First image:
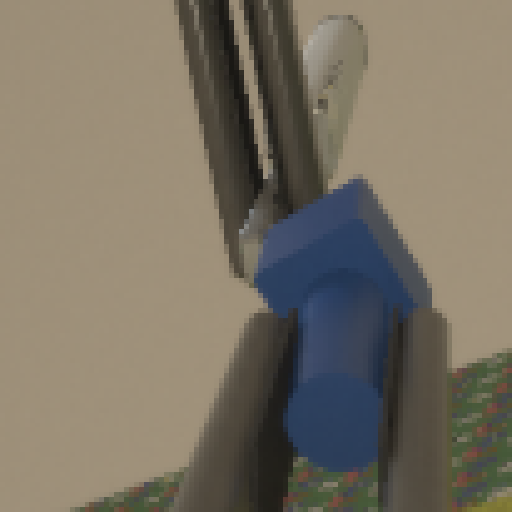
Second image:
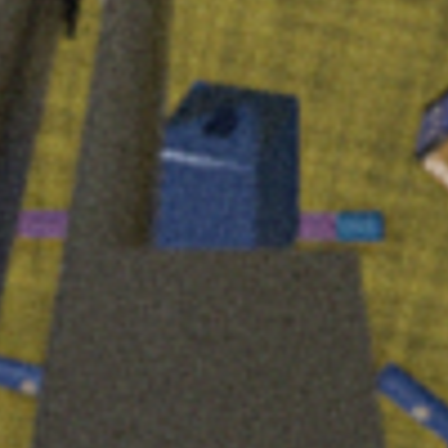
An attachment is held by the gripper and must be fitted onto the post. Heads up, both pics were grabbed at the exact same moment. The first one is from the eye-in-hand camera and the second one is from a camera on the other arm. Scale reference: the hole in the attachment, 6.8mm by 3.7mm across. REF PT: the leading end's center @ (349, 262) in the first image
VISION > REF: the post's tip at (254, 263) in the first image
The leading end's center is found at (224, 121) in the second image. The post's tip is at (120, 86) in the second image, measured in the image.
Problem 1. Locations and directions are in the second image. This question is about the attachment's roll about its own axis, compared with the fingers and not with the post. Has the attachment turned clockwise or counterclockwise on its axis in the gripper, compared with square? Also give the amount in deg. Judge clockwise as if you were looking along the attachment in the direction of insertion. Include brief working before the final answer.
Across its leading end, its midline runs from (169, 112) to (279, 130)
Square in the fingers, that would run from (165, 127) to (281, 115)
So it's rolled about 28° counterclockwise
So: 28° counterclockwise

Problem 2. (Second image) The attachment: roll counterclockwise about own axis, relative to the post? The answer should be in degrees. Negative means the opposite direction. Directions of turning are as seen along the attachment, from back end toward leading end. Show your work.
Across its leading end, its midline runs from (169, 112) to (279, 130)
Matched to the post, that would run from (165, 123) to (282, 119)
So it's rolled about 20° counterclockwise
So: 20

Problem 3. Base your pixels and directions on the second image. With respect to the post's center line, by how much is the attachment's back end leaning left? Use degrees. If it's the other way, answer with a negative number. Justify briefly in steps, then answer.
Leading end at (224, 121)
10 mm back along its center line: (226, 194)
If it were straight, that would be at (223, 194)
The difference has a component of 2.9 px right
At about 8.69 px/mm, that's 2.9 / 8.69 = 0.3 mm
Its back end leans asin(0.3 / 10) = 2° that way, so its leading end points left
So: -2
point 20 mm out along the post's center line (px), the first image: (235, 314)
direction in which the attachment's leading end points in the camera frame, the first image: [-0.05, -0.37, 0.93]
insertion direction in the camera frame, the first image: [-0.02, -0.38, 0.93]
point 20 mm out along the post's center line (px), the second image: (125, 232)
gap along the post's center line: 4.9 mm
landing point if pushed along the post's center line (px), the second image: (224, 84)
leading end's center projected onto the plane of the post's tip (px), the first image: (351, 250)

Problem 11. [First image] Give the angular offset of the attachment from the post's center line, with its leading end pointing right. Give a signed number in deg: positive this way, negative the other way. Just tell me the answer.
-2
